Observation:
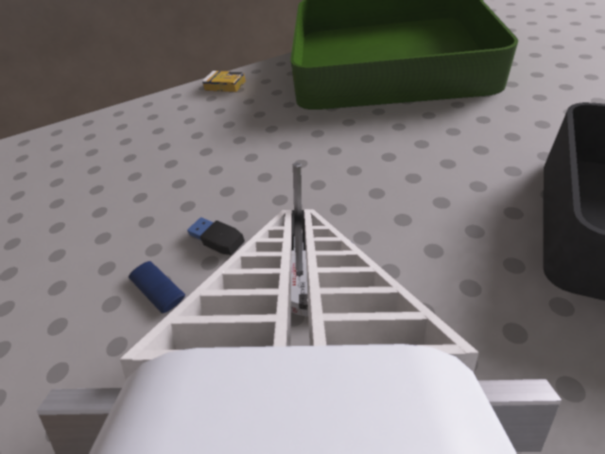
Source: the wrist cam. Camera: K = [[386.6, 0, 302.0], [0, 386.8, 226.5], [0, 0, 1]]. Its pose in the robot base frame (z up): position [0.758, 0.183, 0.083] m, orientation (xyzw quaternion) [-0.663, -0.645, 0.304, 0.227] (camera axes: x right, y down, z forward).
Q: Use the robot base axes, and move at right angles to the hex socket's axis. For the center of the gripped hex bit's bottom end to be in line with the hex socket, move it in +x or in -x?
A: -x
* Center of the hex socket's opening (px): (299, 273)

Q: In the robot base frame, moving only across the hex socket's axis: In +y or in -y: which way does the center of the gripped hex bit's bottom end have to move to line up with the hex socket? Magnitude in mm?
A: -y, 0.9 mm
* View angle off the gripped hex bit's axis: 50 degrees
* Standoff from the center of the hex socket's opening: 6.9 mm

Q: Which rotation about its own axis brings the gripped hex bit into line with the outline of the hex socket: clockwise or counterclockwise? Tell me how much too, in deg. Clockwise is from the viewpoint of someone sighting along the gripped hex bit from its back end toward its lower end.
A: Can't tell exactly from this view: somewhere between 30 degrees clockwise and 8 degrees counterclockwise. A closer look or another angle would help.

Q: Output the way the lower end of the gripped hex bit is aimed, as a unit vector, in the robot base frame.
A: [0.21, -0.09, -0.97]

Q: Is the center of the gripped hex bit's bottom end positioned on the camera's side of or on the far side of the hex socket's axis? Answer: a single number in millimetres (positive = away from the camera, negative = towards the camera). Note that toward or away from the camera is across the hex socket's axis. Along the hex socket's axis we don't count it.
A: -3.0

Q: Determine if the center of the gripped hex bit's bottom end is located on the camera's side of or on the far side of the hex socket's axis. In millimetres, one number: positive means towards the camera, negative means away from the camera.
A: 3.0

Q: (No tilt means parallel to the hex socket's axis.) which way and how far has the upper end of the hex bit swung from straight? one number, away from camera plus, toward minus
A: +11°
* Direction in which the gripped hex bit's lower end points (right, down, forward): [0.01, 0.83, 0.55]
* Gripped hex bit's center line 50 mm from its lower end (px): (297, 173)
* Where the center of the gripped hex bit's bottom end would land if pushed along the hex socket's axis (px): (300, 277)

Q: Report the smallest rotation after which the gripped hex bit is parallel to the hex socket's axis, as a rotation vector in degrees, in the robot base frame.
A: [5, 12, 0]

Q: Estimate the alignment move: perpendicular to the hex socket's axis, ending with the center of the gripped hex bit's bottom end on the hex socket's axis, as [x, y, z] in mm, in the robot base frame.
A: [-2.9, -0.9, 0.0]

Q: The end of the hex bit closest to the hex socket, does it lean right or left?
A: It leans left.

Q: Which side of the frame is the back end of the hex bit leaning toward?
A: Right
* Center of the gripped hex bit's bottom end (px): (299, 269)
